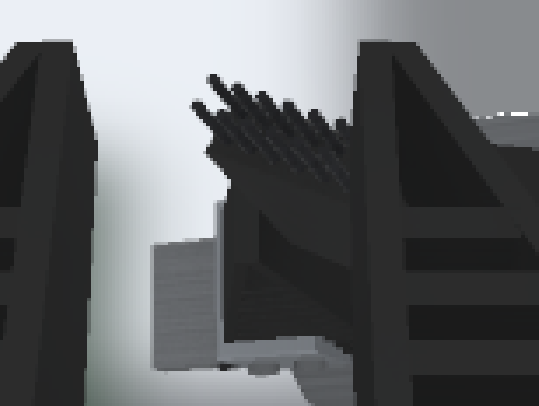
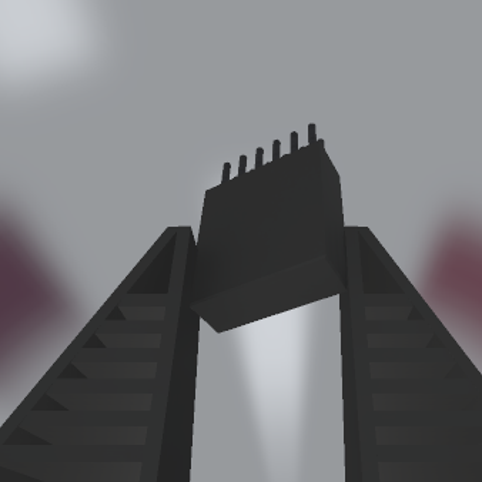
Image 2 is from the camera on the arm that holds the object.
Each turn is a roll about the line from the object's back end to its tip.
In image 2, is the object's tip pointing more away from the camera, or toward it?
Away
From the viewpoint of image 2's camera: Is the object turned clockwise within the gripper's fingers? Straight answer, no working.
No
